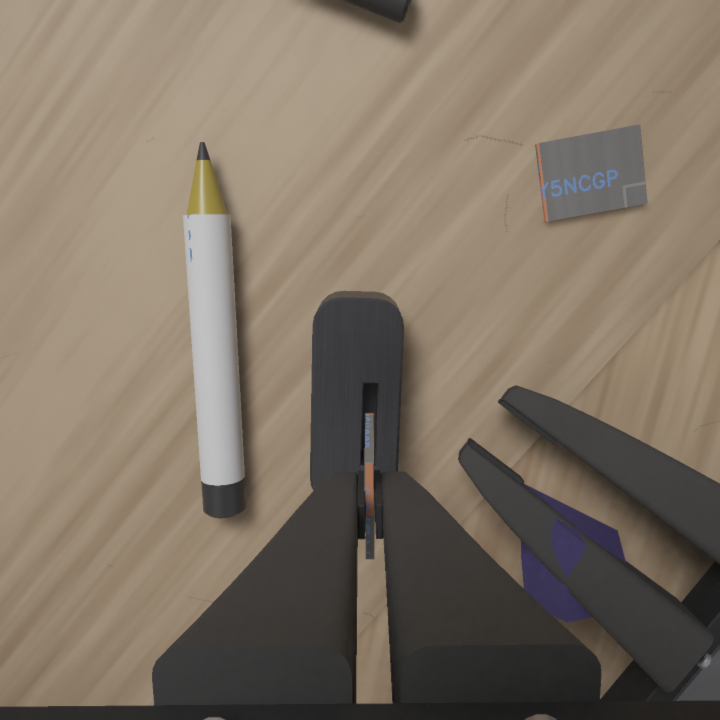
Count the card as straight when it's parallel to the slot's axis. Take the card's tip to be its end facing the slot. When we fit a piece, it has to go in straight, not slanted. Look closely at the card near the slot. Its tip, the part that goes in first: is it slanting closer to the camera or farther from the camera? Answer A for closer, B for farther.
A
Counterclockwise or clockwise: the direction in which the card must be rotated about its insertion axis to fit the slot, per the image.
clockwise
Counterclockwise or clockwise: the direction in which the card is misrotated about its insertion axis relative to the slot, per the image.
counterclockwise
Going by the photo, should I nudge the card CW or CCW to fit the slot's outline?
Nudge it 2.5° CW.
